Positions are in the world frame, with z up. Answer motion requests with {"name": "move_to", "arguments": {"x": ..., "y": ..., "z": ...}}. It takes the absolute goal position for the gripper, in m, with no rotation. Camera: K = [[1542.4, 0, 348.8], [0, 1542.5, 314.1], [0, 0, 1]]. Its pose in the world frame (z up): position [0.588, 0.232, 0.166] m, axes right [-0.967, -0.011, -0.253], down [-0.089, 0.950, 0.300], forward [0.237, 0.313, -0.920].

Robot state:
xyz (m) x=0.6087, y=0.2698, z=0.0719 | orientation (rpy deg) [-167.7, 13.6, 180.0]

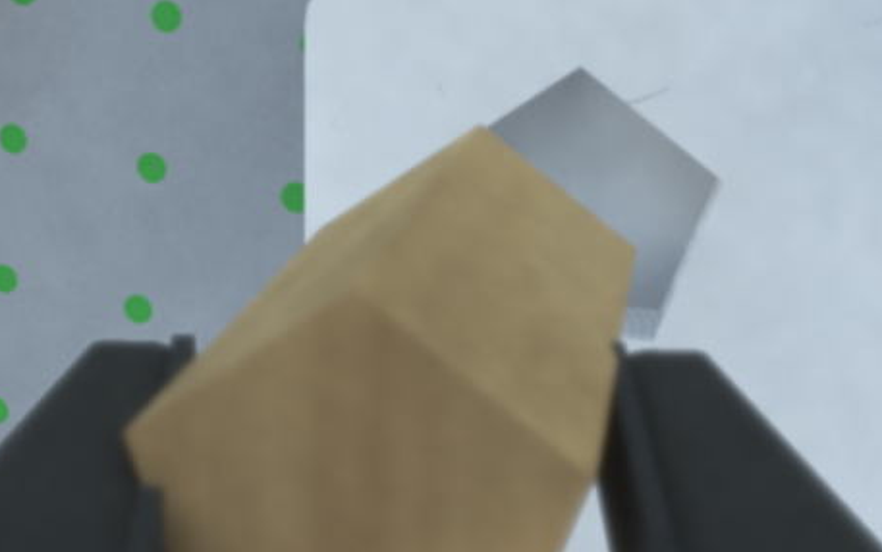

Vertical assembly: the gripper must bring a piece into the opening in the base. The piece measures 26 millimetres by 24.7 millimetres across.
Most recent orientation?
[-167.7, 13.6, 180.0]

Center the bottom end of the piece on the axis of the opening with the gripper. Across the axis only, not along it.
{"name": "move_to", "arguments": {"x": 0.6038, "y": 0.2700, "z": 0.0719}}

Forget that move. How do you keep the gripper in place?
{"name": "move_to", "arguments": {"x": 0.6087, "y": 0.2698, "z": 0.0719}}
